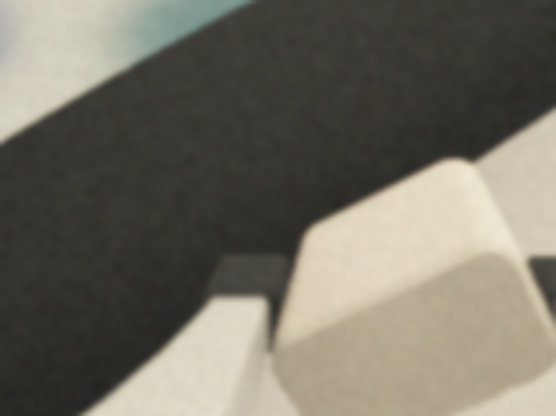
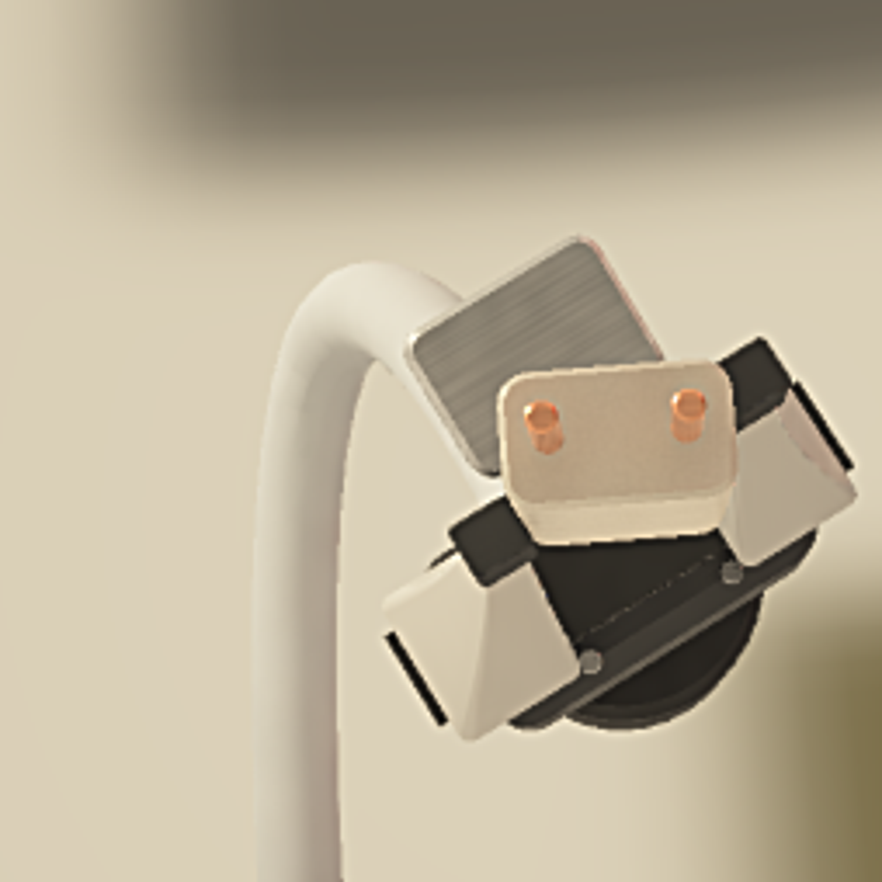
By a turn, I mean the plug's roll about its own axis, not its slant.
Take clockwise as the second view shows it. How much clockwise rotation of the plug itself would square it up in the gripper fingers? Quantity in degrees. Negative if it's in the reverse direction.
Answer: -28

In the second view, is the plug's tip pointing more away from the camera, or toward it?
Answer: toward
